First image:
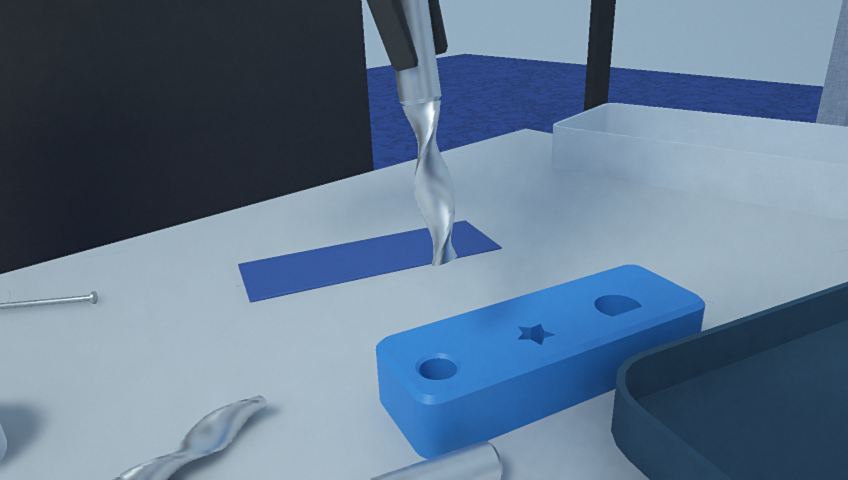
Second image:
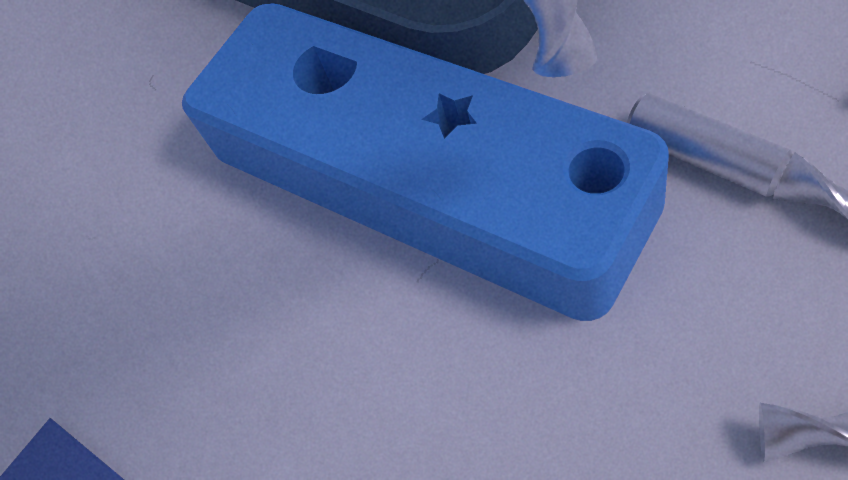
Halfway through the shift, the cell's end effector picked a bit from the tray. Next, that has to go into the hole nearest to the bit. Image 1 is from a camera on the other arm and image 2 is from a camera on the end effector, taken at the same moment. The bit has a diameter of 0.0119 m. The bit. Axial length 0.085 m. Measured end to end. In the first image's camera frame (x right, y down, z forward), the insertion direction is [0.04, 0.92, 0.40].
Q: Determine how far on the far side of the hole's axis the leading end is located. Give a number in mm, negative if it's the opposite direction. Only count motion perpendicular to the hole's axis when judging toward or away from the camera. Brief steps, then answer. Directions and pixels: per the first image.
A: The first image: leading end at [444, 260], hole at [437, 366]
The second image: leading end at [564, 63], hole at [596, 167]
Let g be the gap along the axis, d the offset away from the first image's camera, and s the offset to the right in the first image
s ≈ 3.0 mm
In the first image it looks 31.0 mm out along the axis: 0.82 g + 0.58 d - 0.01 s = 31.0
In the second image it looks 19.6 mm out along the axis: 0.55 g - 0.47 d + 0.69 s = 19.6
Solving: g = 35.1 mm, d = 3.8 mm
So: 3.8
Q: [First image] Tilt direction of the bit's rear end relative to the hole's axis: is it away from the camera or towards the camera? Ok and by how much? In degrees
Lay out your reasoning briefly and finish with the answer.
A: If it were straight, the bit would be seen about 65° from end-on
It's seen about 75° from end-on
Its rear end leans 75 - 65 = 10° away from the camera, so its leading end points towards the camera
So: 10° away
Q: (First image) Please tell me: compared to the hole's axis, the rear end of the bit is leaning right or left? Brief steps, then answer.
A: Leading end at [444, 260]
50 mm back along its center line: [419, 90]
If it were straight, that would be at [440, 91]
The difference has a component of 21.4 px left
At about 3.64 px/mm, that's 21.4 / 3.64 = 5.9 mm
Its rear end leans asin(5.9 / 50) = 7° that way, so its leading end points right
So: left
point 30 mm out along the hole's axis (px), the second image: [592, 80]
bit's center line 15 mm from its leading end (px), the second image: [552, 21]
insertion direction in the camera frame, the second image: [0.19, 0.47, 0.86]
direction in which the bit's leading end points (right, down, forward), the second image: [0.28, 0.28, 0.92]
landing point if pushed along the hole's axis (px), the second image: [573, 167]
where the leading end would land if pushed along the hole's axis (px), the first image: [447, 358]
